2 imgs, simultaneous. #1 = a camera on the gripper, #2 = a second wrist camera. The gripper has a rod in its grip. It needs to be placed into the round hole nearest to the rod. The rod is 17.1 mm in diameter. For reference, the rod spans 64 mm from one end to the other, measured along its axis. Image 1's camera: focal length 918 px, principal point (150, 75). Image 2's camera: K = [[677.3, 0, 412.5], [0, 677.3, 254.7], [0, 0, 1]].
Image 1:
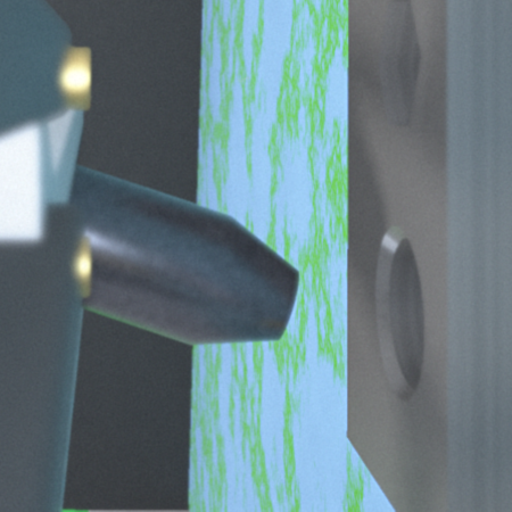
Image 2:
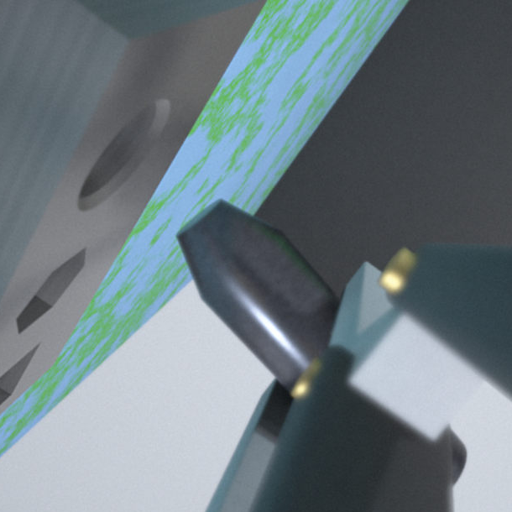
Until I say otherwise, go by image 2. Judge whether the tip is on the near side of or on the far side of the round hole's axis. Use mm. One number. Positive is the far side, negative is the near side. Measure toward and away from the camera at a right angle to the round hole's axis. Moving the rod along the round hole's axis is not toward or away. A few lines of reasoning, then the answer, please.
Image 2: tip at (198, 216), round hole at (125, 155)
Image 1: tip at (287, 305), round hole at (397, 311)
Let g be the gap along the axis, d the offset away from image 2's camera, and s the offset downward in image 2
s ≈ 1.2 mm
In image 2 it looks 14.0 mm out along the axis: 0.97 g + 0.24 d = 14.0
In image 1 it looks -0.7 mm across the axis (down is positive): -0.72 d - 0.69 s = -0.7
Solving: g = 14.5 mm, d = -0.2 mm
So: -0.2

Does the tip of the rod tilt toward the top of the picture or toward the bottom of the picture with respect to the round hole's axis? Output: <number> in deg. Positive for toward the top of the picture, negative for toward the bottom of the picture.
+13

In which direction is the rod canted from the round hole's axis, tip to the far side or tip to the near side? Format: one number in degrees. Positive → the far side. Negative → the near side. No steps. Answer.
-12

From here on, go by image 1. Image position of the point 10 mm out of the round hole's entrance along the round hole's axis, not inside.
(321, 310)

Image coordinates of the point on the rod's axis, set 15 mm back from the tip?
(176, 267)

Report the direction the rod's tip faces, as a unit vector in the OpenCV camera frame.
[0.95, 0.31, -0.04]

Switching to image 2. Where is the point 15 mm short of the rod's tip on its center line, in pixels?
(260, 285)

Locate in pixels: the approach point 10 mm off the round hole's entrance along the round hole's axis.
(179, 193)

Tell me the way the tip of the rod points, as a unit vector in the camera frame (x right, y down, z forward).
[-0.59, -0.74, -0.32]

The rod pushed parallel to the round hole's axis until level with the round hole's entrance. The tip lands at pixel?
(120, 161)

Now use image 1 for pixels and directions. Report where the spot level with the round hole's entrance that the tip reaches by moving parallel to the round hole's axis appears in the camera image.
(399, 305)

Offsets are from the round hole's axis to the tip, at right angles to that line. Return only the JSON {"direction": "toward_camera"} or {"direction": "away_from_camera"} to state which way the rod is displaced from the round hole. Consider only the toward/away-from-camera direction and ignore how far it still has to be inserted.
{"direction": "toward_camera"}

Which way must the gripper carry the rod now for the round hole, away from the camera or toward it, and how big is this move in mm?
Away from the camera, 1.0 mm.

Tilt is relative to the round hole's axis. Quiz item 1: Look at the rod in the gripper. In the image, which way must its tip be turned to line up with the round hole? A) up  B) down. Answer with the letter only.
A

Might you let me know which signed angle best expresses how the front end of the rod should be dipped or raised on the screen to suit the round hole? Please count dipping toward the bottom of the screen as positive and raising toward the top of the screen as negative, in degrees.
-18°
